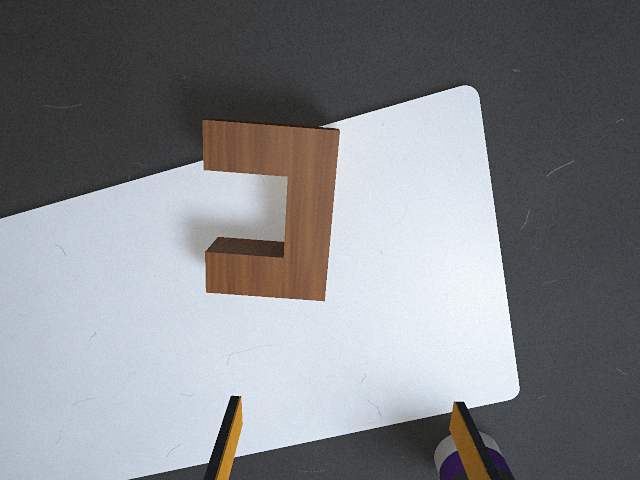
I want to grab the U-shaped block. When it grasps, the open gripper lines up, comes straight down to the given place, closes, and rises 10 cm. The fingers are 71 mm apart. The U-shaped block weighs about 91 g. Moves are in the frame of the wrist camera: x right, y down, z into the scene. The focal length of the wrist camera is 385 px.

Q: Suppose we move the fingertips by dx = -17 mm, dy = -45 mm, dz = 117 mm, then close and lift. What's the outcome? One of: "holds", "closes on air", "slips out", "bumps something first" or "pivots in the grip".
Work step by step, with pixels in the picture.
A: Open fingertips: [253, 260] and [363, 263]
Their height above the table: 12 mm
Way in: a finger hits the U-shaped block at [247, 279].
Answer: bumps something first

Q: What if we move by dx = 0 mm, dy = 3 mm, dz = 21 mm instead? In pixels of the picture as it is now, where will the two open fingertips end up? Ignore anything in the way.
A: [252, 394] and [433, 399]

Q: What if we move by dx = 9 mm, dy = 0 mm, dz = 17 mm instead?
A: [273, 390] and [458, 395]

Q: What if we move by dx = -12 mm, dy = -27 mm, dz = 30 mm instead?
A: [227, 314] and [397, 318]
